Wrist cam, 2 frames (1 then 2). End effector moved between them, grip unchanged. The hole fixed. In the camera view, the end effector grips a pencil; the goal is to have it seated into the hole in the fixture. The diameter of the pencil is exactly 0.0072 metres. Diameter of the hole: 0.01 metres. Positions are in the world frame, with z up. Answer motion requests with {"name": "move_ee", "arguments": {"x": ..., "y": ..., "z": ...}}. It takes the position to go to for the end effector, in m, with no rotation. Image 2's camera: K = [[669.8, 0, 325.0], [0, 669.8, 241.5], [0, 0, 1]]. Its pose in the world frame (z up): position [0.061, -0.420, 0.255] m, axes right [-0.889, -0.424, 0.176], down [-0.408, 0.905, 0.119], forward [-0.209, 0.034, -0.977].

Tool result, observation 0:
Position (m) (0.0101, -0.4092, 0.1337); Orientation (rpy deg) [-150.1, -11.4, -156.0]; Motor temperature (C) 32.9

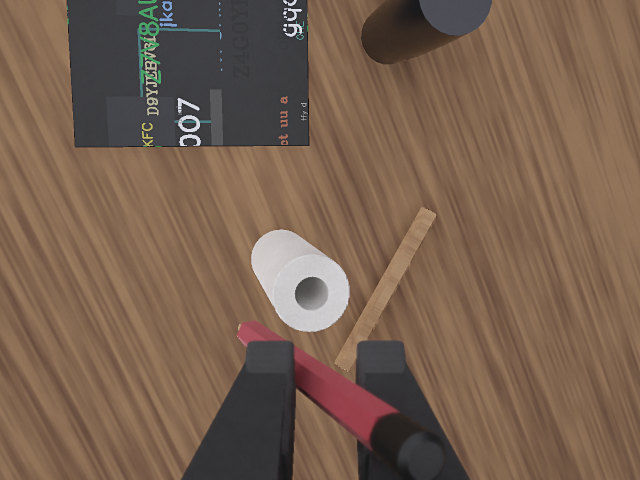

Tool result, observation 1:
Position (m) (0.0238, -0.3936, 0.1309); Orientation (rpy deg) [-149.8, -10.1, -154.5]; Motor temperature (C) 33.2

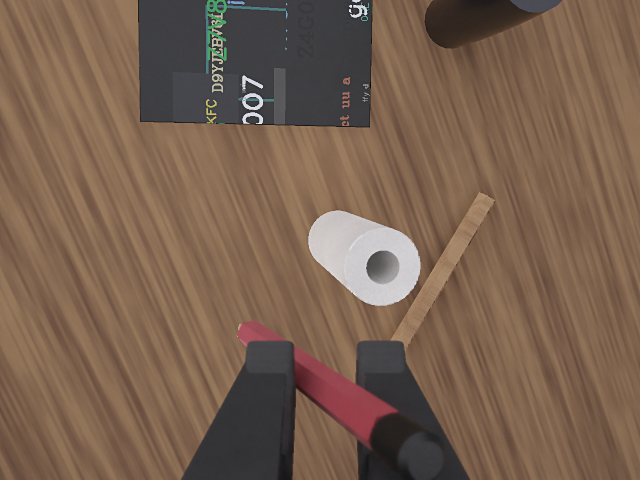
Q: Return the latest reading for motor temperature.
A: 33.2 C
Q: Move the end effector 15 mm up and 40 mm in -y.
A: {"name": "move_ee", "arguments": {"x": 0.0238, "y": -0.4336, "z": 0.1459}}
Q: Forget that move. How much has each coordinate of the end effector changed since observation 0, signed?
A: (0.0137, 0.0156, -0.0028)
